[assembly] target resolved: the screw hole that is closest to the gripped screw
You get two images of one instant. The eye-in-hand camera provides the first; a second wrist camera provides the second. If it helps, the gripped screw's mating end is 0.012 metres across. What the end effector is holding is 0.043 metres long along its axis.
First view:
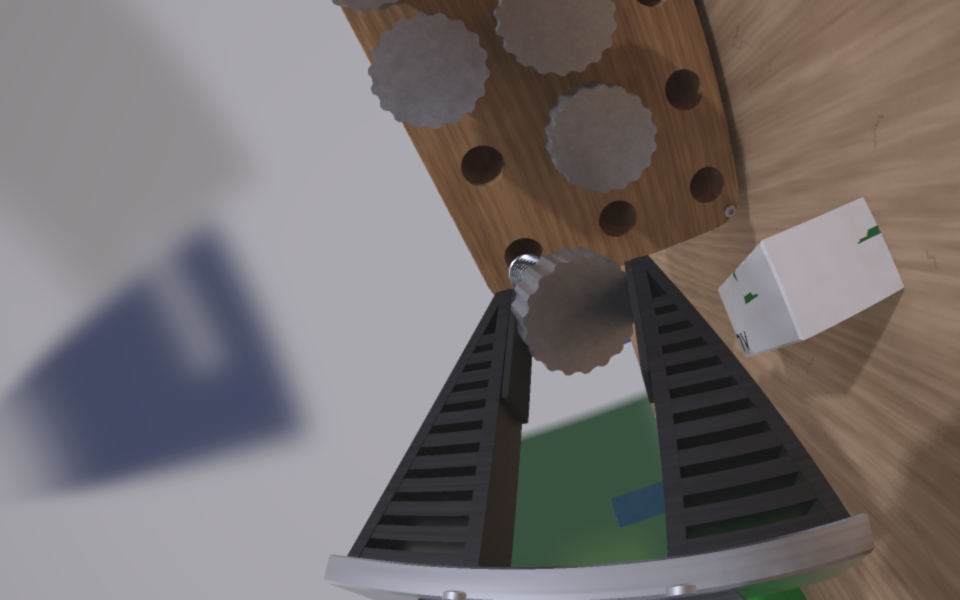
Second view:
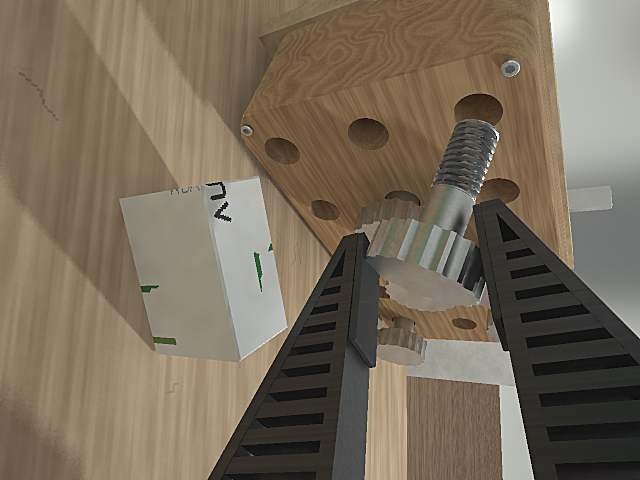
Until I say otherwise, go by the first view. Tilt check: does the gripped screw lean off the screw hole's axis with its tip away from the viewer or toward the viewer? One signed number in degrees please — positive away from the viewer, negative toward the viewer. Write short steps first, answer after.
Tip at (526, 271)
30 mm back along its center line: (562, 300)
If it were straight, that would be at (539, 330)
The difference has a component of 20.8 px toward the viewer
At about 3.17 px/mm, that's 20.8 / 3.17 = 6.6 mm
Its rear end leans asin(6.6 / 30) = 13° that way, so its tip points away from the viewer
So: 13

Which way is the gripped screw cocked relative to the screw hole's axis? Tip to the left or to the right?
left

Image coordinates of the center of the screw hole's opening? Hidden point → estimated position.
(524, 255)

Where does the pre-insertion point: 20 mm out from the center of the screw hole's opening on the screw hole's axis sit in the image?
(531, 288)

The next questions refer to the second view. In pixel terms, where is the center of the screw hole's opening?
(477, 113)

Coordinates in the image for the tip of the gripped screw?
(477, 131)

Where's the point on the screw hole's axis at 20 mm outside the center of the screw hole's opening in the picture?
(471, 166)

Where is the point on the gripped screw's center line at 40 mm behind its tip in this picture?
(424, 269)

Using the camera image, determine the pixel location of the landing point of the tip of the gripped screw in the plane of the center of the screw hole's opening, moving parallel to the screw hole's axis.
(479, 110)

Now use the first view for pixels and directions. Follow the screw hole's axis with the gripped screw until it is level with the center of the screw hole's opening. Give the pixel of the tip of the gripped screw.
(523, 258)

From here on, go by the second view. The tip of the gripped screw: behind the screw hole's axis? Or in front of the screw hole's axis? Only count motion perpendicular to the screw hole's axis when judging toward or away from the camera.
in front
